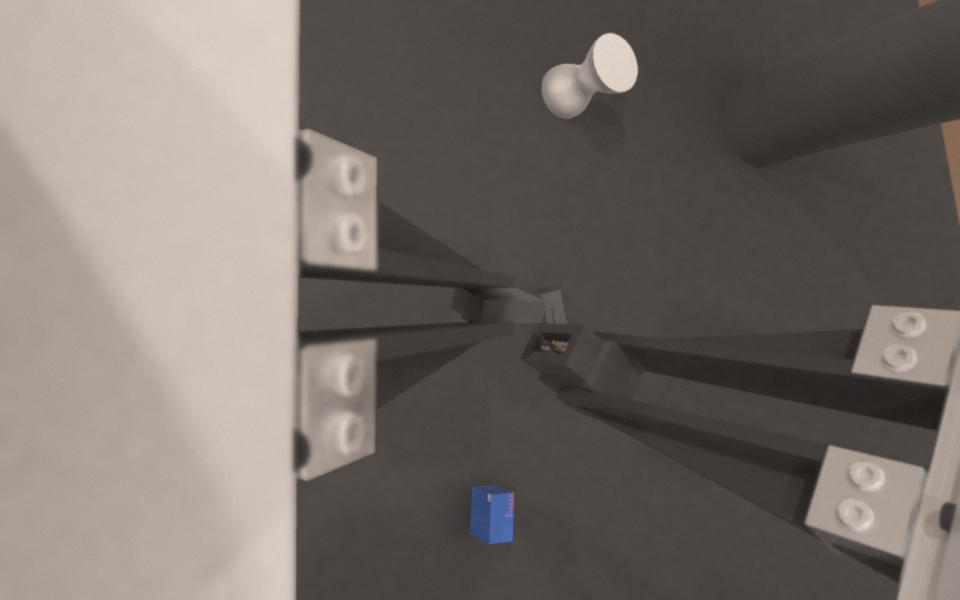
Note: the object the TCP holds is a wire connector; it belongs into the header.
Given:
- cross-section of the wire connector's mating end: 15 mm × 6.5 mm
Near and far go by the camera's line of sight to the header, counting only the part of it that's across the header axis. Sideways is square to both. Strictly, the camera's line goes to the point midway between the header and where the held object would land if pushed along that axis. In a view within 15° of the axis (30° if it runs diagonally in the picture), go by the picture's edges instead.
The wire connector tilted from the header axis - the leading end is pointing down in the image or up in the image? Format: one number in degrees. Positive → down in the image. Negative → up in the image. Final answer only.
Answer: -30
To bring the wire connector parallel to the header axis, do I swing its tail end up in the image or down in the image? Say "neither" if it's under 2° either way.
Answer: up
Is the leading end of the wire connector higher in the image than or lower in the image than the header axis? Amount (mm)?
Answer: 4.9 mm higher
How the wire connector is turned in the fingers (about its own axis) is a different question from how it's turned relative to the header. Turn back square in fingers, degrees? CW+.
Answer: -15°
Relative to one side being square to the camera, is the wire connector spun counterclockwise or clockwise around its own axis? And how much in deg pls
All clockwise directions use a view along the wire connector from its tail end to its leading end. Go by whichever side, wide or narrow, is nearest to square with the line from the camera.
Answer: 15° clockwise
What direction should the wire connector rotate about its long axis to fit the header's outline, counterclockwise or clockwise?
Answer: counterclockwise
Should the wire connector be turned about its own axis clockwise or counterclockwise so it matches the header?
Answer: counterclockwise
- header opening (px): [550, 342]
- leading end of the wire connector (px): [529, 304]
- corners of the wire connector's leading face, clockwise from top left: [516, 287], [546, 300], [542, 322], [513, 308]
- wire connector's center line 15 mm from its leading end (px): [486, 304]
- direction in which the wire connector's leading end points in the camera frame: [0.85, 0.01, 0.53]
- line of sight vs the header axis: 55°
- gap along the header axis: 13.1 mm
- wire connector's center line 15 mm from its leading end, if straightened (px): [494, 276]
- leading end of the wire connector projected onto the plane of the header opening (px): [558, 327]
